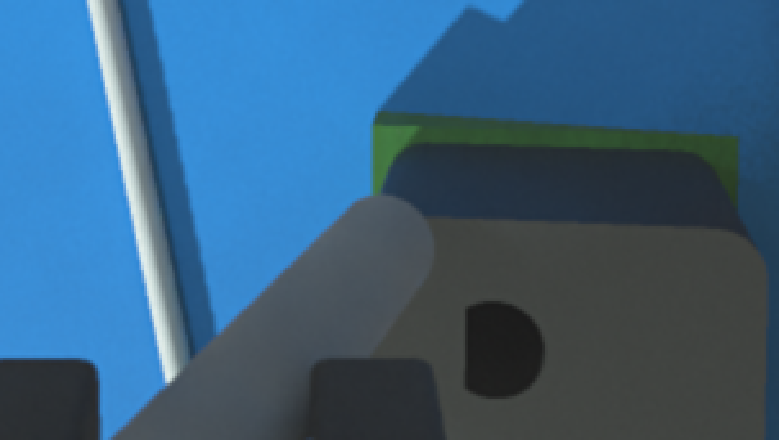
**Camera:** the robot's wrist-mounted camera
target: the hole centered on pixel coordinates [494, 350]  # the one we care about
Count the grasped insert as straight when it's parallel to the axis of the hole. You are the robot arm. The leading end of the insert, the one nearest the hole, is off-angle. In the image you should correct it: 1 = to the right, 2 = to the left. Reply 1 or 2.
2
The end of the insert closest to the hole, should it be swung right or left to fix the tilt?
It should be swung left.
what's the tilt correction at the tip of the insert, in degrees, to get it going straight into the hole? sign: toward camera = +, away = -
-2°
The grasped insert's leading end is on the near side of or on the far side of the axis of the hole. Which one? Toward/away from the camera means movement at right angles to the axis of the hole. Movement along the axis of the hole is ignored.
near side
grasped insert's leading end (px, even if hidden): (384, 244)
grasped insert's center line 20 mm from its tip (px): (330, 307)
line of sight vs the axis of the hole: 20°
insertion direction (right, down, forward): [0.17, -0.08, 0.98]
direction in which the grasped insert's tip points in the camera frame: [0.32, -0.09, 0.94]
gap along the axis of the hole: 9.0 mm
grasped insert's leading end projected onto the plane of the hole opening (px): (392, 220)
